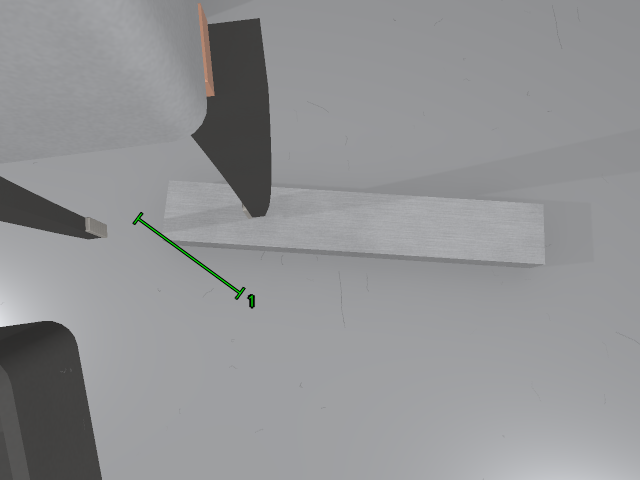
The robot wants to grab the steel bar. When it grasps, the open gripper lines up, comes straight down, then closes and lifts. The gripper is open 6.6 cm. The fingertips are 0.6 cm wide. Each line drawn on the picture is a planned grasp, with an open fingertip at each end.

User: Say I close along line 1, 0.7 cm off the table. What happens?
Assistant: It slips out as the fingers close.

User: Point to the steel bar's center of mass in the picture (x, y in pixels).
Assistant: [352, 225]
